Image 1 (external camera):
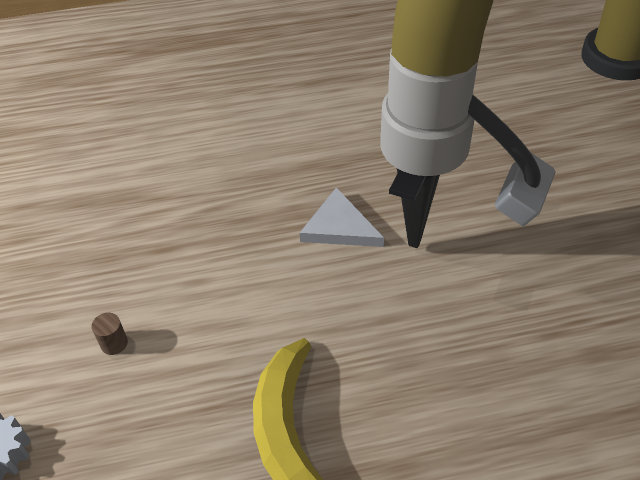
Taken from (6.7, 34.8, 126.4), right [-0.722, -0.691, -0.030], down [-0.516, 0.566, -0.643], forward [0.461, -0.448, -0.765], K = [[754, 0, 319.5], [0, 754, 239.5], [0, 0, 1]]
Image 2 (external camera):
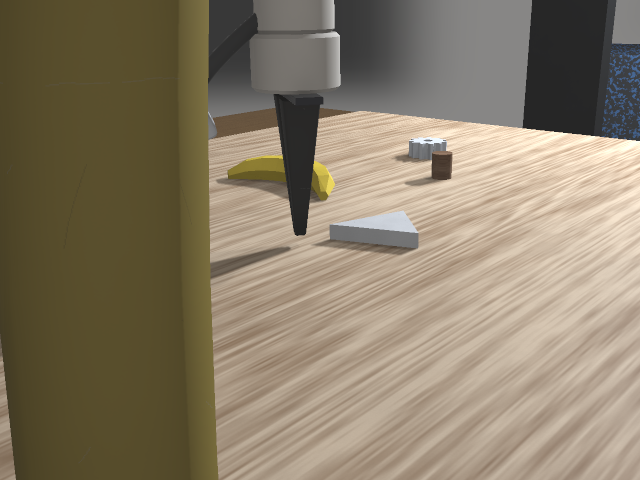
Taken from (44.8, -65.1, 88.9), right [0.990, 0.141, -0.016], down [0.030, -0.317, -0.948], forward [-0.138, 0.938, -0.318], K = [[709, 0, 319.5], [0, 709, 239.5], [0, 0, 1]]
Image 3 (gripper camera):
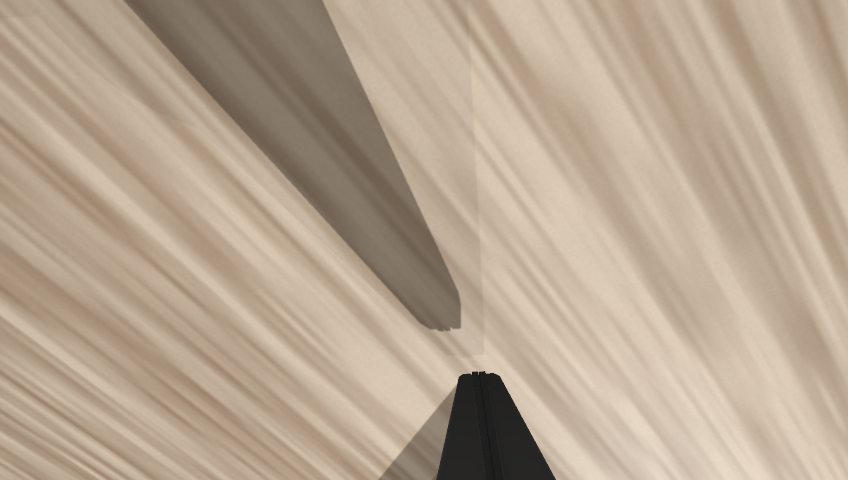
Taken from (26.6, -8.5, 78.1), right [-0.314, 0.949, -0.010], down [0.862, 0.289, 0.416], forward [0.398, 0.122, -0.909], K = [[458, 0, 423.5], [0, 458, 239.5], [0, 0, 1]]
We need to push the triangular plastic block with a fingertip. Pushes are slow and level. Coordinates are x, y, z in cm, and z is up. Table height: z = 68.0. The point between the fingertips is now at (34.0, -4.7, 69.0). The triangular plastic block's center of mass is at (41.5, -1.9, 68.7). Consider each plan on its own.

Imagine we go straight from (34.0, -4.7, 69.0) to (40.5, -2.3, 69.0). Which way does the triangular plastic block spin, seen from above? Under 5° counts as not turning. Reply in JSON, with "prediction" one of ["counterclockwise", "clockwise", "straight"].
{"prediction": "clockwise"}

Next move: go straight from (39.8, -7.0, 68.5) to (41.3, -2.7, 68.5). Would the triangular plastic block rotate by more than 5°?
No

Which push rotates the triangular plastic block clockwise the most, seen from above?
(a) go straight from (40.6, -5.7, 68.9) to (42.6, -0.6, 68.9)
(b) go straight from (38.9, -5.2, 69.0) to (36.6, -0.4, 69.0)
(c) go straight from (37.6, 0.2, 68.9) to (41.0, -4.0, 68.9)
(b)
